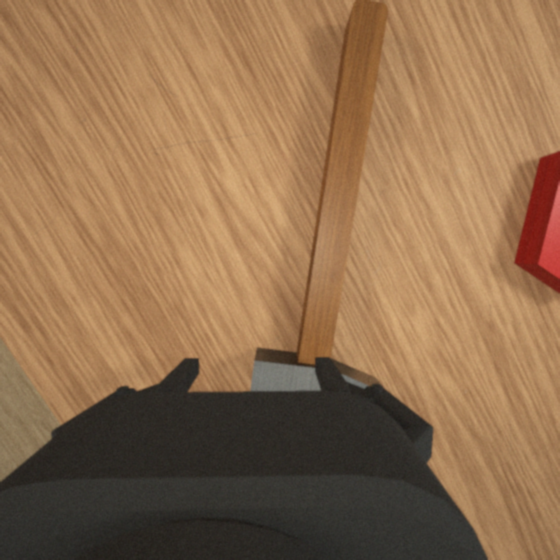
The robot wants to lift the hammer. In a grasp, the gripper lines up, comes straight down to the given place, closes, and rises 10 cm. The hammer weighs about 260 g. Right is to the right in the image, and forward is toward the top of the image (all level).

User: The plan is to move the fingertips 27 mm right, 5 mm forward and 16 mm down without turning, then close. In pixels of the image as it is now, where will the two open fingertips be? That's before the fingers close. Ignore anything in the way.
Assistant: [249, 345] and [353, 345]

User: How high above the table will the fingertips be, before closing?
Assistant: 9 mm

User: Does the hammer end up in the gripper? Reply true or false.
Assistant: true
